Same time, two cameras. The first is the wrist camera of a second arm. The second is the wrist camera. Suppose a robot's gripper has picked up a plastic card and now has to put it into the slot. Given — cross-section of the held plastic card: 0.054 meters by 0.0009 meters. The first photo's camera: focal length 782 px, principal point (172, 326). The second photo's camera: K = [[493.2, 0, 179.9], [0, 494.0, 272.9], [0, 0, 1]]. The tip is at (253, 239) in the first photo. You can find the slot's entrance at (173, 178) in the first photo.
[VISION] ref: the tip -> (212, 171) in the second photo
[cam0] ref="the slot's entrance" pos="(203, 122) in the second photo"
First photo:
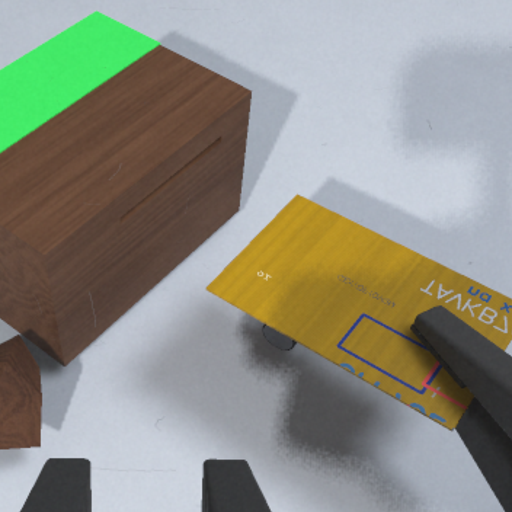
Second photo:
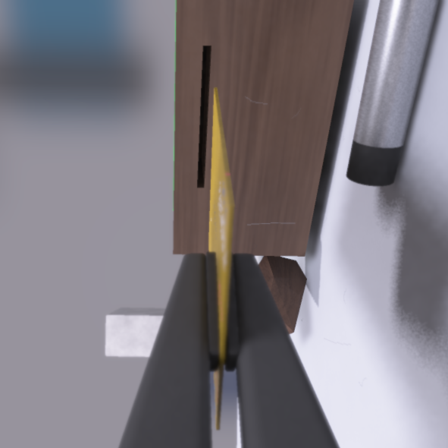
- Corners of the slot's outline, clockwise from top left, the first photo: (119, 217), (221, 135), (221, 142), (120, 224)
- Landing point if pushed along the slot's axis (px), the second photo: (207, 132)

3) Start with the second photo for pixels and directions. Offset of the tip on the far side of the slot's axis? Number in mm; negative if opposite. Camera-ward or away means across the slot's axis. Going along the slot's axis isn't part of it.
4.4
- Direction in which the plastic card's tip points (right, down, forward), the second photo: [0.03, -0.54, 0.84]

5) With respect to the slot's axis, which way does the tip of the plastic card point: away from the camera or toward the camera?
Away

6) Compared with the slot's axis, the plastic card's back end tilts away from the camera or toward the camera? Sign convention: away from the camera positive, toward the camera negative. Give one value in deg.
-2
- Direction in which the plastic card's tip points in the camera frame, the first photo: [-0.79, -0.48, 0.39]

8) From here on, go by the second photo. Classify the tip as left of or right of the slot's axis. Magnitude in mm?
Right, 0.9 mm

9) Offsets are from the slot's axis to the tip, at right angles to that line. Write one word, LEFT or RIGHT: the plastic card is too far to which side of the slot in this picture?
RIGHT
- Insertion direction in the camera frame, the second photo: [0.00, -0.57, 0.82]

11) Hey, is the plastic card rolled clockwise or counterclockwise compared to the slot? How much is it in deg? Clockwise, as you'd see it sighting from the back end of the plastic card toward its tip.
Counterclockwise, 1°
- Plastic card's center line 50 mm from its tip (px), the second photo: (217, 243)
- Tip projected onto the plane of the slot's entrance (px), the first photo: (165, 187)
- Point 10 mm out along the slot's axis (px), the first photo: (194, 190)
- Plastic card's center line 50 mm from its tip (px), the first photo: (385, 309)

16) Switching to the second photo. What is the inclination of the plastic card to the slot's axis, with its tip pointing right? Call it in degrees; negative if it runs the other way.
1
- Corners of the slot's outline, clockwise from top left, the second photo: (202, 45), (211, 45), (204, 188), (196, 187)
